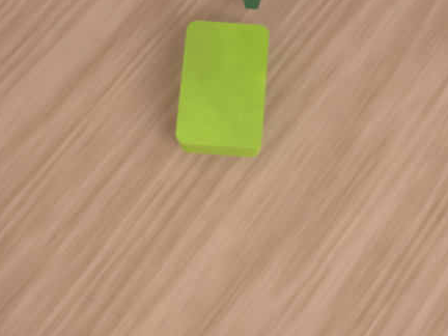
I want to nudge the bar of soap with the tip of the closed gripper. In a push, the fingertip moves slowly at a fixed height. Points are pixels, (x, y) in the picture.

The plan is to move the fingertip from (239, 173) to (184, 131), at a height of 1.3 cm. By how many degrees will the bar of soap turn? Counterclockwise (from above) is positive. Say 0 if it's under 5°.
-23
